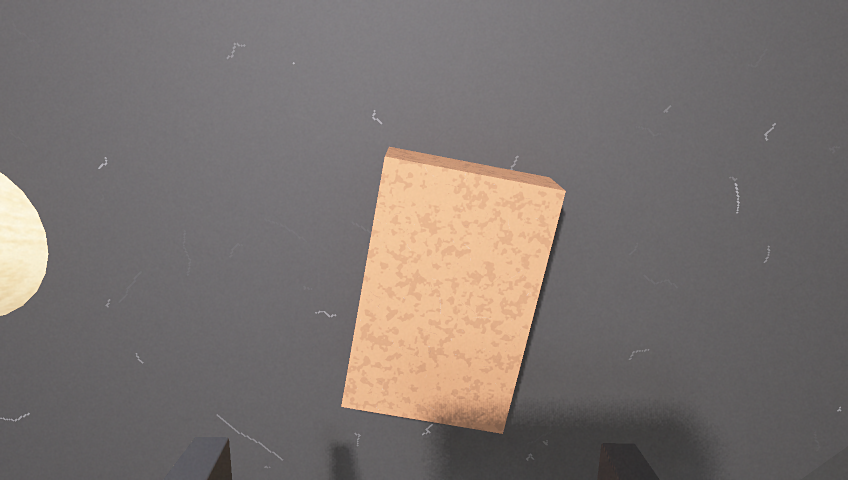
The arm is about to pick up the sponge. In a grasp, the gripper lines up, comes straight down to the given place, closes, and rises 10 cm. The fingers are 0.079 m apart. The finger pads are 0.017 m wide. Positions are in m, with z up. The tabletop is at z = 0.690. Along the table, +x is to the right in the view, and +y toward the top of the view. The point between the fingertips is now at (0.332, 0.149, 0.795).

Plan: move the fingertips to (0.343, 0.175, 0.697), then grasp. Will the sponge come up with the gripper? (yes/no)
yes
